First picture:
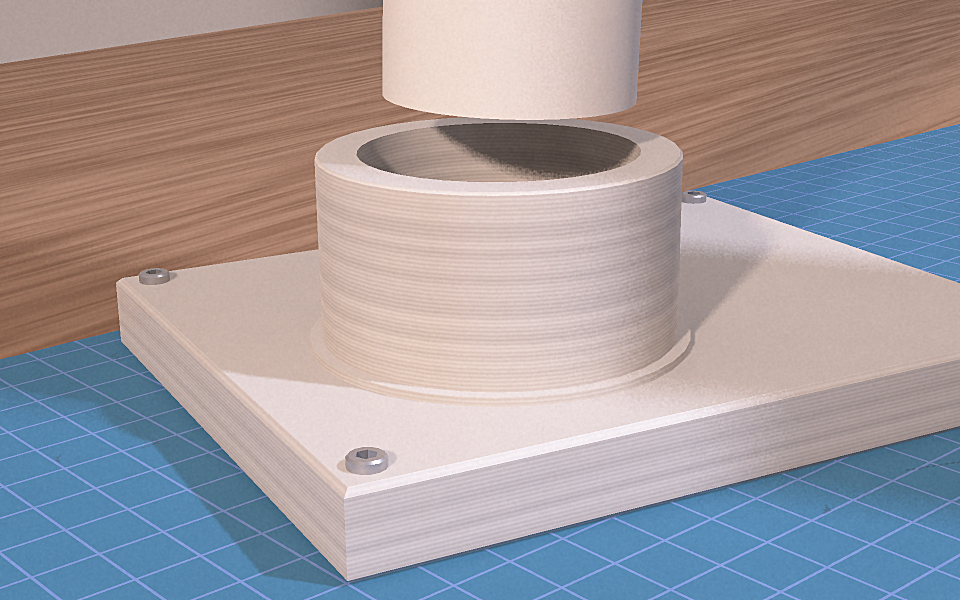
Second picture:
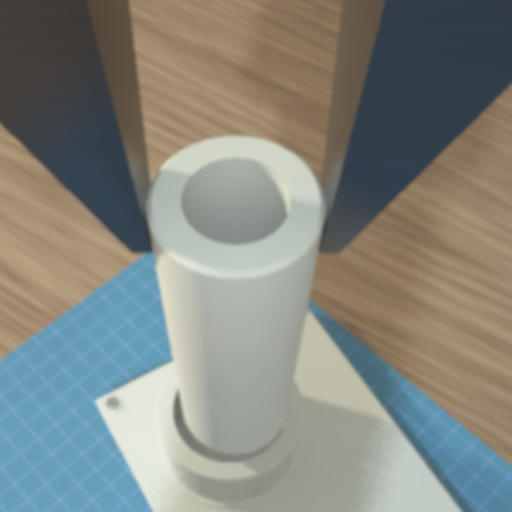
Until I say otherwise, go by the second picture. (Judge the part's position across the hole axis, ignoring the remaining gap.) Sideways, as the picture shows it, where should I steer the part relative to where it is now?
Further left

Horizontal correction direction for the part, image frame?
left

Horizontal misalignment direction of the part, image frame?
right

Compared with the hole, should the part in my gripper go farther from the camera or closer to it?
It should go farther from the camera.

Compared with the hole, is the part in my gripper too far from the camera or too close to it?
It's too close to the camera.

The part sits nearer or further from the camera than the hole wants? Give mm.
Nearer, 2 mm.

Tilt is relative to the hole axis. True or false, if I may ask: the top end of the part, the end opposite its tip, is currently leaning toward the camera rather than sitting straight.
True

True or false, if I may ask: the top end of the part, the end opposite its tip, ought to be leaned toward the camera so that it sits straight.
False
